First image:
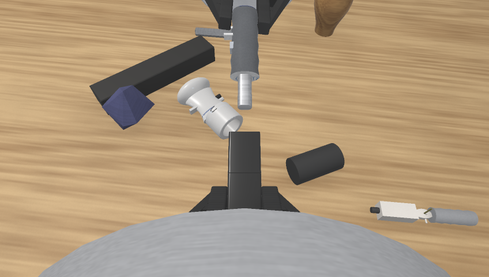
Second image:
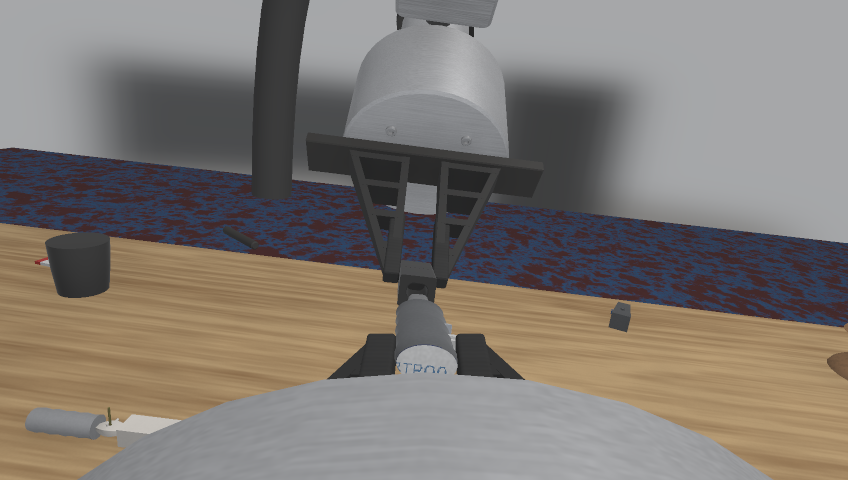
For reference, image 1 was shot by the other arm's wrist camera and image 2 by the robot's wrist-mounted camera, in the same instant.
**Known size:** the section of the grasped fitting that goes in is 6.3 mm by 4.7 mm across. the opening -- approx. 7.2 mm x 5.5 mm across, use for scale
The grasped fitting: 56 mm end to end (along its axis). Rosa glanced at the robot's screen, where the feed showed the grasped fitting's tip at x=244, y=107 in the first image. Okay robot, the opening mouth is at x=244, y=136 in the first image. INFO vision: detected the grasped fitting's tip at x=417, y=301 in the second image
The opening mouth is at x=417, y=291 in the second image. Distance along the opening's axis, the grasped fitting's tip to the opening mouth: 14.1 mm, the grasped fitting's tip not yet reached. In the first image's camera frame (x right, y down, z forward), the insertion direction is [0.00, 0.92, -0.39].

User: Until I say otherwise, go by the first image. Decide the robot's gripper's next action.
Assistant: It's lined up and straight, so push it straight in.
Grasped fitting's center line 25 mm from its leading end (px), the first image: x=244, y=61
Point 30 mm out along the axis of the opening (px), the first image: x=244, y=77
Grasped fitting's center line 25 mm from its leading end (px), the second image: x=421, y=322
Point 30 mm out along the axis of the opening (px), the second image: x=420, y=314
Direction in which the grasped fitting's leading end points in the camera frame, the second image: [-0.04, -0.11, 0.99]
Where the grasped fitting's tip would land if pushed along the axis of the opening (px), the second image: x=416, y=291
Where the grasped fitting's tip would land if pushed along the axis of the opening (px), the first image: x=244, y=136
